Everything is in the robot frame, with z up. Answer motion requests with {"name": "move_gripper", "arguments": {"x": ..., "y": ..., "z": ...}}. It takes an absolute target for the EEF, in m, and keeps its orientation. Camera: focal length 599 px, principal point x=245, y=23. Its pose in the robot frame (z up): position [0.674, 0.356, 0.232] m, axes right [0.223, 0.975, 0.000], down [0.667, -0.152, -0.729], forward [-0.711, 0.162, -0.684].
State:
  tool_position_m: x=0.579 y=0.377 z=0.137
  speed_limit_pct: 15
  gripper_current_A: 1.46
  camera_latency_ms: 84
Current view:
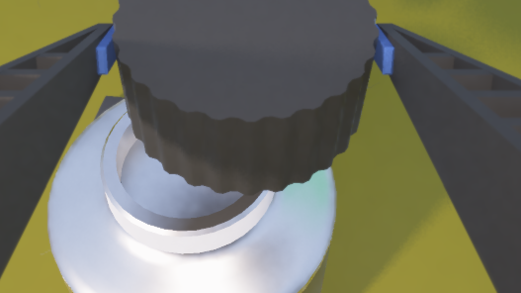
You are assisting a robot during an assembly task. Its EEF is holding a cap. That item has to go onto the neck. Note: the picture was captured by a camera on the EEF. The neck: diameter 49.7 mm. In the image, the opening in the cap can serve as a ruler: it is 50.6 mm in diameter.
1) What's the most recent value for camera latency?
84 ms
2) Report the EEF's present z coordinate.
0.137 m
